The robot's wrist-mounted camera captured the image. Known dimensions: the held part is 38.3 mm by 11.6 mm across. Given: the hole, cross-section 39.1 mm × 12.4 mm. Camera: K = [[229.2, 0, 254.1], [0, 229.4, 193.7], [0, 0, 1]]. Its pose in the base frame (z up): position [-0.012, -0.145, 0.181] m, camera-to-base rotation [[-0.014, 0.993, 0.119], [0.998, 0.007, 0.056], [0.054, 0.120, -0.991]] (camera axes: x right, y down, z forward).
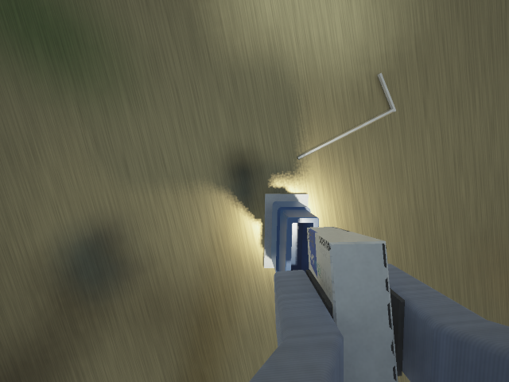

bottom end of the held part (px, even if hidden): (322, 270)
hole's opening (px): (301, 255)
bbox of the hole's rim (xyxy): [290, 222, 313, 286]
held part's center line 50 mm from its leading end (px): (358, 326)
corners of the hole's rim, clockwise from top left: (292, 222), (313, 222), (310, 286), (290, 286)
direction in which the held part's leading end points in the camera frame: [0.13, 0.08, 0.99]
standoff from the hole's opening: 34 mm
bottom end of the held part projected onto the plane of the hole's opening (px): (302, 244)
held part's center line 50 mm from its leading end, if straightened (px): (400, 372)
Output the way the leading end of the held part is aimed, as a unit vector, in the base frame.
[0.20, 0.19, -0.96]
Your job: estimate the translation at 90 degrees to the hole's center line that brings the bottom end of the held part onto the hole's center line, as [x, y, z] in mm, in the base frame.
[6.6, 0.0, 0.0]
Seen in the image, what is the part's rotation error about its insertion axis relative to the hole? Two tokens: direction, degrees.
anticlockwise 3
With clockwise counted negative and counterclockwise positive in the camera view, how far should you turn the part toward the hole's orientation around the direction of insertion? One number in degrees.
-3°
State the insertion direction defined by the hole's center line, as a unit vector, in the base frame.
[0.00, 0.00, -1.00]
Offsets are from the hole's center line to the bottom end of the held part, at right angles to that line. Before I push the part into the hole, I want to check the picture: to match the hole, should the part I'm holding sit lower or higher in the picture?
lower
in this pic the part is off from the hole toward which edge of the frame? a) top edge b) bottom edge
a
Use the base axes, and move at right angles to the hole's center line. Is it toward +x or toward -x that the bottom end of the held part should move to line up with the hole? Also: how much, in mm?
+x, 7 mm
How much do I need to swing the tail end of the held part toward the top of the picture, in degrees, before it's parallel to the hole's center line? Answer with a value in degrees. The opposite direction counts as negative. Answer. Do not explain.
-12
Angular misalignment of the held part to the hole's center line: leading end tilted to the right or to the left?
right
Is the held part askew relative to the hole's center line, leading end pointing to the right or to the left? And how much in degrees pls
right, 11°
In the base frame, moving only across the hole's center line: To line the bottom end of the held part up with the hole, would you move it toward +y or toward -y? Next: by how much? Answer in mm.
0 mm
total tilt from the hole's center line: 16°
